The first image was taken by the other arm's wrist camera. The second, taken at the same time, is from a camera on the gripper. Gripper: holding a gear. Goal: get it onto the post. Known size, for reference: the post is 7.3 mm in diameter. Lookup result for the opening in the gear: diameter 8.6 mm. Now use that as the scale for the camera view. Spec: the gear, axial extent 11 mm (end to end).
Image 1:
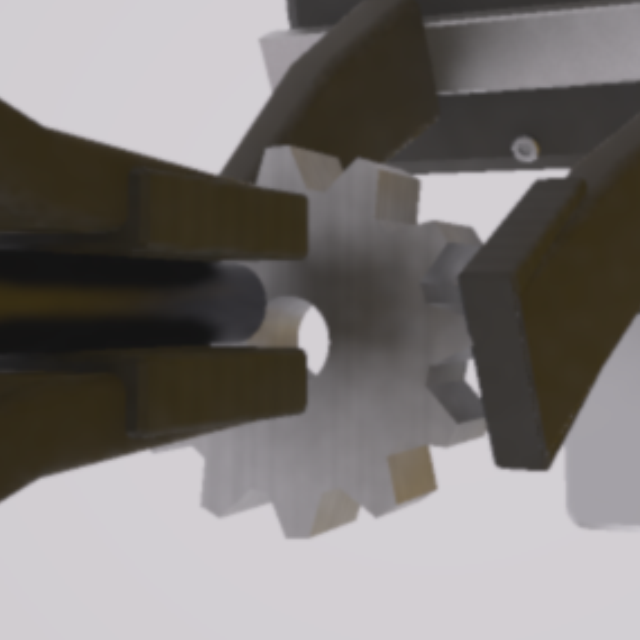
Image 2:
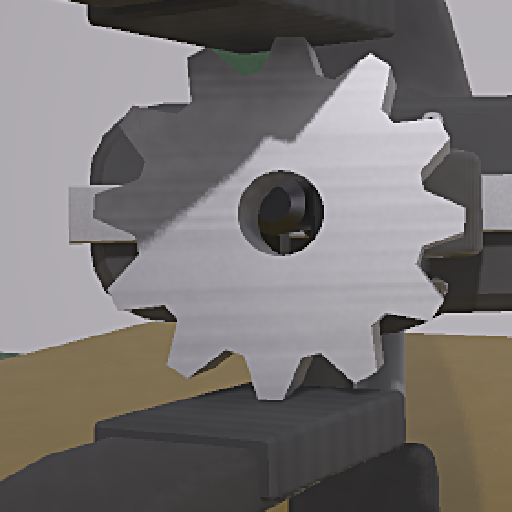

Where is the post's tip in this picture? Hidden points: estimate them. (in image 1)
(241, 303)
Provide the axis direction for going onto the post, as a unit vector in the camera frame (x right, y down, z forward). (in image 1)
[-0.41, -0.02, -0.91]
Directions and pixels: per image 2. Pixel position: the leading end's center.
(297, 219)
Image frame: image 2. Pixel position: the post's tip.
(271, 203)
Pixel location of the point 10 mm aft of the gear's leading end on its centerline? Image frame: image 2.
(281, 213)
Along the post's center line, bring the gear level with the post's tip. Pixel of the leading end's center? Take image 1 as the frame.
(258, 343)
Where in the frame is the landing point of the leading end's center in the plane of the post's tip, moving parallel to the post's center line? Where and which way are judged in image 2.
(303, 218)
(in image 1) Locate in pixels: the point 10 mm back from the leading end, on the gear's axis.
(333, 339)
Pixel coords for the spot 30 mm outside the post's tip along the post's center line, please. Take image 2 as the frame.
(211, 200)
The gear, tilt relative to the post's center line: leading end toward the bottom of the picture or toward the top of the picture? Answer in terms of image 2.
down
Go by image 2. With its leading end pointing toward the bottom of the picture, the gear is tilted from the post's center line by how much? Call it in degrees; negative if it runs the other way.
4
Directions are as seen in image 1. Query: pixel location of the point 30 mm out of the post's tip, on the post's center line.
(389, 304)
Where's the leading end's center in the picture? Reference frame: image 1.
(287, 341)
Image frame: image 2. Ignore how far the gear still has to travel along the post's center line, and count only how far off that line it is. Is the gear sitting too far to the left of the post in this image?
No
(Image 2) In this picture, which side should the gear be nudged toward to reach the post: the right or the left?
It should be nudged toward the left.
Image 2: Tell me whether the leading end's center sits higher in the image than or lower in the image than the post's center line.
lower
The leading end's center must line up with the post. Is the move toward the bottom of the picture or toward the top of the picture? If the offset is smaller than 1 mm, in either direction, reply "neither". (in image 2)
up
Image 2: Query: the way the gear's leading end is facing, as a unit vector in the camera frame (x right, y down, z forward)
[-0.04, 0.09, 0.99]
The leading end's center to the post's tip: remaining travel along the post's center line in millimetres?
5 mm
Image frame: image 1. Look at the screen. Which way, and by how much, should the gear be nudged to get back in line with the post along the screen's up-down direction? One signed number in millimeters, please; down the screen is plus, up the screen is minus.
-4 mm
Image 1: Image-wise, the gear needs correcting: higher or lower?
Higher
